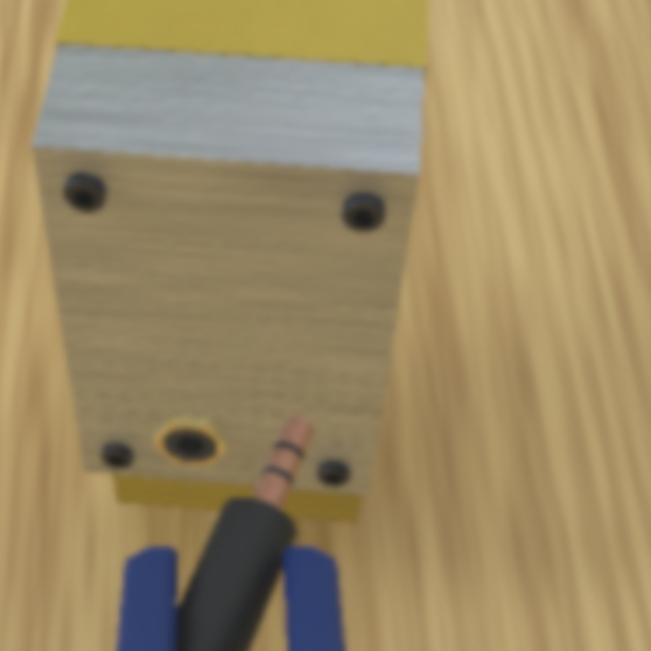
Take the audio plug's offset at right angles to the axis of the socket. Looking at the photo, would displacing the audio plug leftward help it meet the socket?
Yes

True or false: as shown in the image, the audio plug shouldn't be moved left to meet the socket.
False

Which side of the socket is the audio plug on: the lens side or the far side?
the lens side

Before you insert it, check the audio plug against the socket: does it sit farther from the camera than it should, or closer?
Closer

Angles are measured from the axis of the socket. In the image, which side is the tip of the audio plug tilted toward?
Right

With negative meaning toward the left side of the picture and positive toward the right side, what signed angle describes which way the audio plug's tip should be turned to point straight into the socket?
-14°
